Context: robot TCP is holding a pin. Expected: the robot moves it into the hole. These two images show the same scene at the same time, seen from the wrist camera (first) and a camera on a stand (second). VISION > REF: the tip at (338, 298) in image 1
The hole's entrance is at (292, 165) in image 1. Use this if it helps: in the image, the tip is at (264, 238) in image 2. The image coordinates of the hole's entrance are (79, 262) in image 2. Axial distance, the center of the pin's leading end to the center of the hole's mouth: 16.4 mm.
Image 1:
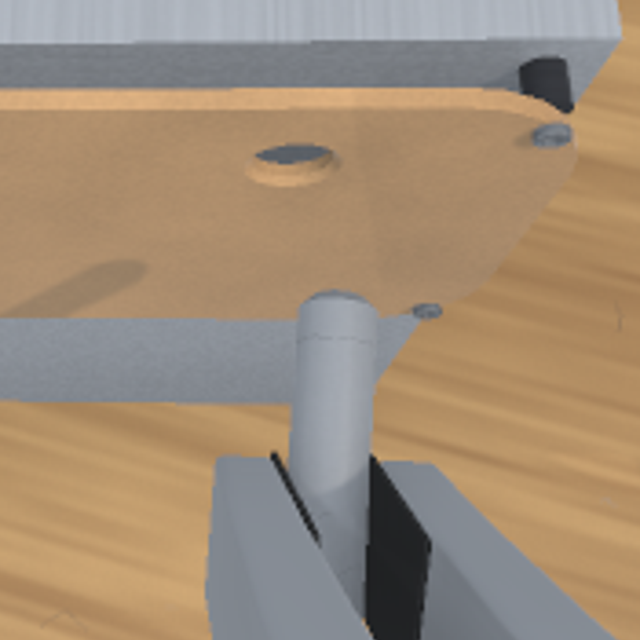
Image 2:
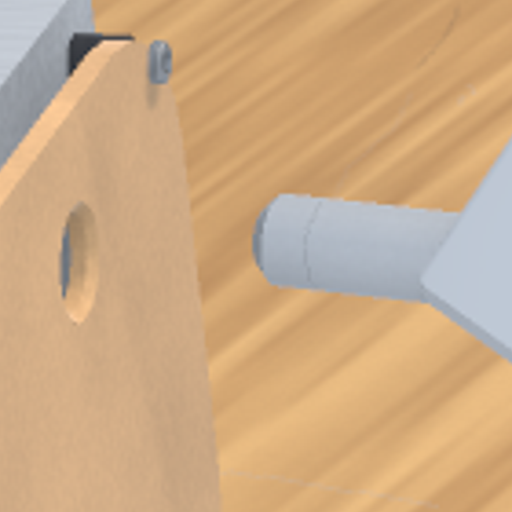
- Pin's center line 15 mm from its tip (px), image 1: (330, 433)
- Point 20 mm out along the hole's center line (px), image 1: (303, 333)
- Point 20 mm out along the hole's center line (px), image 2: (292, 270)
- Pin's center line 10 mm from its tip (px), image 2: (367, 249)
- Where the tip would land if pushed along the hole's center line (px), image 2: (90, 231)
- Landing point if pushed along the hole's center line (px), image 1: (328, 160)
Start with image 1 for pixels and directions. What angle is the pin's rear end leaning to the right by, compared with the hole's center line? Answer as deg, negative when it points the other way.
-7
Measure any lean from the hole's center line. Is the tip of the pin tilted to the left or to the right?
The tip is tilted to the right.
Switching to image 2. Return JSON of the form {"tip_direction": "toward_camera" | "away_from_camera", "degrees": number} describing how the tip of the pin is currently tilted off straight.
{"tip_direction": "away_from_camera", "degrees": 5}
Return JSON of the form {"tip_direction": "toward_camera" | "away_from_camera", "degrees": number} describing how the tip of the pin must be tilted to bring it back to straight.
{"tip_direction": "toward_camera", "degrees": 5}
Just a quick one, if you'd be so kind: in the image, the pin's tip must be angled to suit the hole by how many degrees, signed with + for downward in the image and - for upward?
+4°
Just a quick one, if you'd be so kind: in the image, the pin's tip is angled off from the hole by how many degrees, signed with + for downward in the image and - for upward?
-4°
